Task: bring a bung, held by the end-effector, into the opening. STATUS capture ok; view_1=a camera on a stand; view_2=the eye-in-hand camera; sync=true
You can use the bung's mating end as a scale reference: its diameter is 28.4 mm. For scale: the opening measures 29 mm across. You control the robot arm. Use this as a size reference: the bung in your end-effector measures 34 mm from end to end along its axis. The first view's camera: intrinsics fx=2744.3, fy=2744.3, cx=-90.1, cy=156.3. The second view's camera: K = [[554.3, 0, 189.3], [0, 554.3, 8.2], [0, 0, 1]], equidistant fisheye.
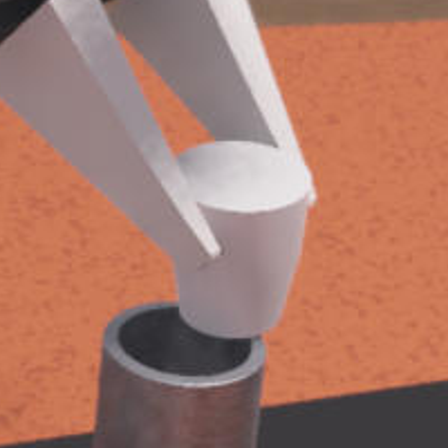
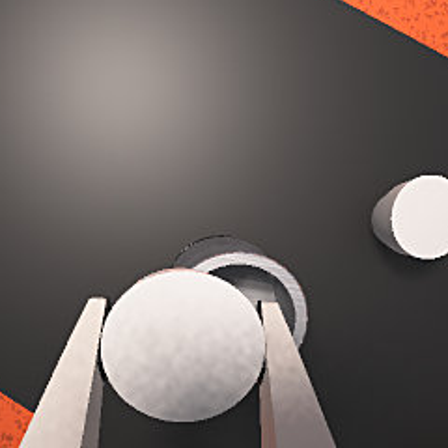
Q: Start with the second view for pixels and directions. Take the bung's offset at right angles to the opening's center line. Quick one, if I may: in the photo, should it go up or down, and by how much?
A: Down, 1.0 mm
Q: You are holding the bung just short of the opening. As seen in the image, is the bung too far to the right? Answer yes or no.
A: No
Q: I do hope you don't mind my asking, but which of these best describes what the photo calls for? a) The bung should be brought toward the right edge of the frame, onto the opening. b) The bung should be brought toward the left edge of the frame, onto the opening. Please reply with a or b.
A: a
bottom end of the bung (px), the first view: (229, 310)
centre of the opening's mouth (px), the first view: (184, 341)
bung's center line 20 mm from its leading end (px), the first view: (235, 231)
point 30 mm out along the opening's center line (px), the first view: (197, 218)
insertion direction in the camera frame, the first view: [-0.04, 0.89, 0.45]
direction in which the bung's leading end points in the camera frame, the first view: [-0.01, 0.87, 0.49]
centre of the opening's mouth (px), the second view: (237, 320)
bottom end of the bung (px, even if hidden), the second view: (177, 318)
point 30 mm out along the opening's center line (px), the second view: (250, 345)
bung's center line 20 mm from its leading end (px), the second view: (180, 334)
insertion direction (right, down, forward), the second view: [0.00, 0.38, 0.93]
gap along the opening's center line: 2.1 mm
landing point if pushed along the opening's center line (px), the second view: (177, 317)
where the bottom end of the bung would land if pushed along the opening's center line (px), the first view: (228, 318)
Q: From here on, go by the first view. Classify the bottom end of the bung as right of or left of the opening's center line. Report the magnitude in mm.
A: 8.9 mm right
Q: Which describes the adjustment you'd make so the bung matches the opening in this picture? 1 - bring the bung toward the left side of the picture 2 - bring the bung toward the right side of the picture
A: 1
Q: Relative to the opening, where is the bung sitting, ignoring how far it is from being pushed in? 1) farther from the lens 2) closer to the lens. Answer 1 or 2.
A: 1
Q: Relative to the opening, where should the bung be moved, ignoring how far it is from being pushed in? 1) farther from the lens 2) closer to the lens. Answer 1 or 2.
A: 2
